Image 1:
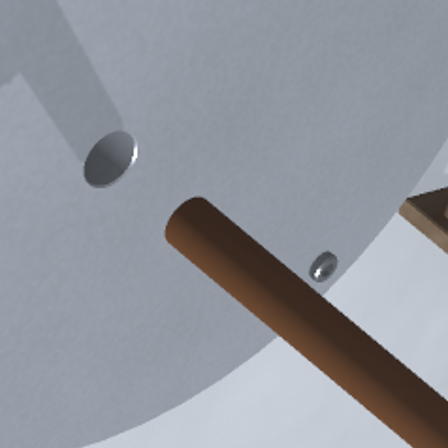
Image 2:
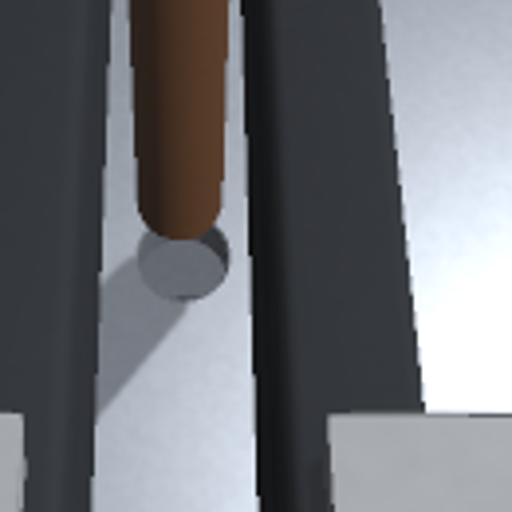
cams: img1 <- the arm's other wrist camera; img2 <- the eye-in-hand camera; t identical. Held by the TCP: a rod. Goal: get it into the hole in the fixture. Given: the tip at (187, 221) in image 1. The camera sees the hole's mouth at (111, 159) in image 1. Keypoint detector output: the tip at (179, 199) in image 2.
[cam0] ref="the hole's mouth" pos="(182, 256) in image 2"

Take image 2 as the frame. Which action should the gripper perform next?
It's lined up and straight, so slide it straight in.
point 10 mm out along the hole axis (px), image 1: (189, 225)
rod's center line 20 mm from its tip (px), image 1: (345, 353)
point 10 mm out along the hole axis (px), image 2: (183, 197)
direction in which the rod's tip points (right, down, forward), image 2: [0.01, 0.58, 0.82]
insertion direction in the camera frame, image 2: [0.01, 0.58, 0.82]
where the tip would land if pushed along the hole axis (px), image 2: (179, 256)
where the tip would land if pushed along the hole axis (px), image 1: (111, 157)
